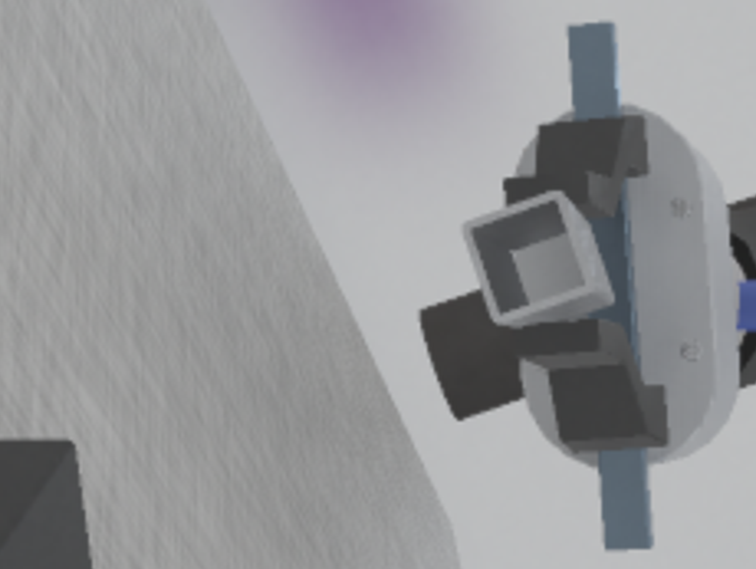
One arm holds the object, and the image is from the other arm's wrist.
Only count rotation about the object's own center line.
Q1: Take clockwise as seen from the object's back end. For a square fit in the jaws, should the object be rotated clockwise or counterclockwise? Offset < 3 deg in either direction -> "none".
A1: counterclockwise
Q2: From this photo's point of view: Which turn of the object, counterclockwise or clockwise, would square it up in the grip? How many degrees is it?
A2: clockwise, 15 deg
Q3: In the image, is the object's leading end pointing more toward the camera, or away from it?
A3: toward
